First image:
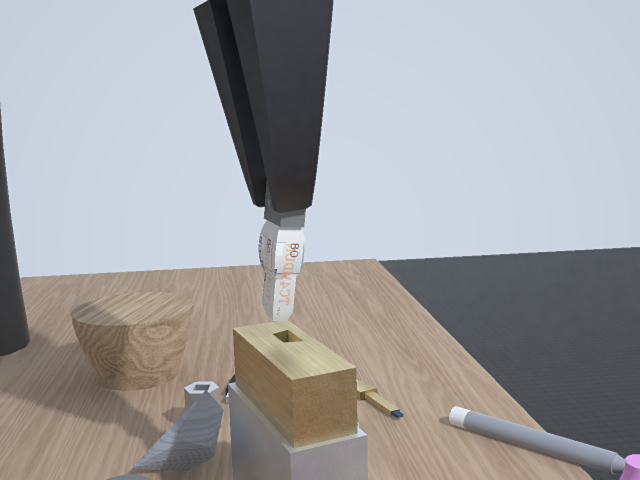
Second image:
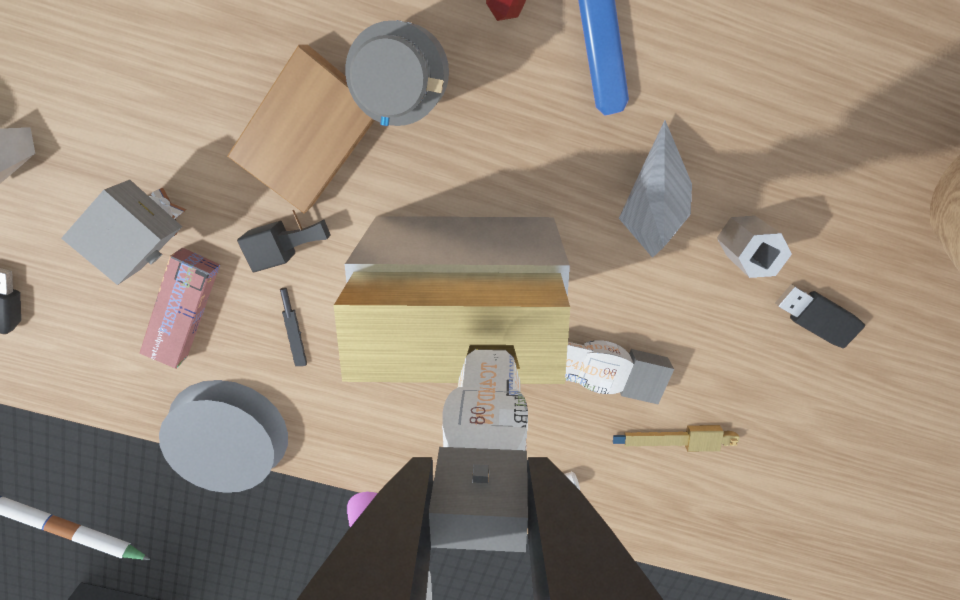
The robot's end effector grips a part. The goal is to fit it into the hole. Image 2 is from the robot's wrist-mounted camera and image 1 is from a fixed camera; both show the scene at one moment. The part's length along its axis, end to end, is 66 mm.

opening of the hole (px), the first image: (286, 336)
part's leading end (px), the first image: (275, 317)
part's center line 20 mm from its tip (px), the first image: (278, 276)
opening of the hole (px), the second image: (491, 356)
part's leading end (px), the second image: (490, 357)
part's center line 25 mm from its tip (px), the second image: (486, 409)
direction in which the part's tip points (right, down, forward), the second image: [0.06, -0.51, 0.86]
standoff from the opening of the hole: 11 mm
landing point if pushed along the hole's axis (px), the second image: (490, 342)
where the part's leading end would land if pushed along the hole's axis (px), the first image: (276, 338)
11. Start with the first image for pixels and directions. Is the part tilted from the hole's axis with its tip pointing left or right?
left
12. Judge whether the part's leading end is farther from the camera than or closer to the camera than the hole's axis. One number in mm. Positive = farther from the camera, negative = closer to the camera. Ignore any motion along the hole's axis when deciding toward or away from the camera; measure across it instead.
-2
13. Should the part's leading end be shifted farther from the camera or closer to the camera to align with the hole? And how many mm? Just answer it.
2 mm farther
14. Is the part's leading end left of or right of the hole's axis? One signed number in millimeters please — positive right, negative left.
-5
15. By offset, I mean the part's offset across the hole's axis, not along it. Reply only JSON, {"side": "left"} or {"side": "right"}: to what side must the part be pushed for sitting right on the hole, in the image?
{"side": "right"}
